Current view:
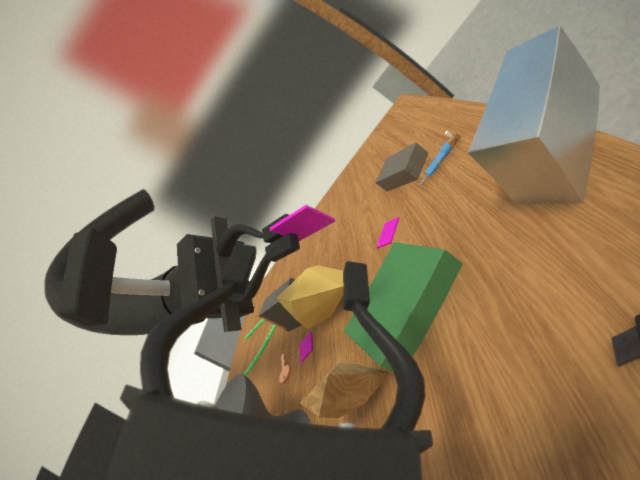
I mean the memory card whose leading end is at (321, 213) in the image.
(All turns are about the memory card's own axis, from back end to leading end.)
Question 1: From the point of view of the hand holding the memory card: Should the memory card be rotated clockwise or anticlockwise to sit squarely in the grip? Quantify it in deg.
10° clockwise
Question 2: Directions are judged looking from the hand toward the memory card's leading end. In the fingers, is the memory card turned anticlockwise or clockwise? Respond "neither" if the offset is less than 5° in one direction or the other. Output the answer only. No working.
anticlockwise
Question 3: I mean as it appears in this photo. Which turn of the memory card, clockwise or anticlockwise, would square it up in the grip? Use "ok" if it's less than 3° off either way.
anticlockwise
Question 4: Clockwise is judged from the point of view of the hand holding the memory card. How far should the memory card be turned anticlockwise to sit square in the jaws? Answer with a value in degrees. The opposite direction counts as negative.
-10
